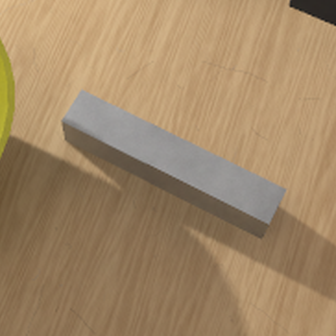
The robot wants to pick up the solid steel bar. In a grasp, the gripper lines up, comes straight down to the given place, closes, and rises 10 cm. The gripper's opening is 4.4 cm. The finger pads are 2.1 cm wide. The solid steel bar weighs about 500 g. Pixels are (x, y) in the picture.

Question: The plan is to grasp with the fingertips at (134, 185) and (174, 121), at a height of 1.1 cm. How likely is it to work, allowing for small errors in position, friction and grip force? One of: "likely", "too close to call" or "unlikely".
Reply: likely
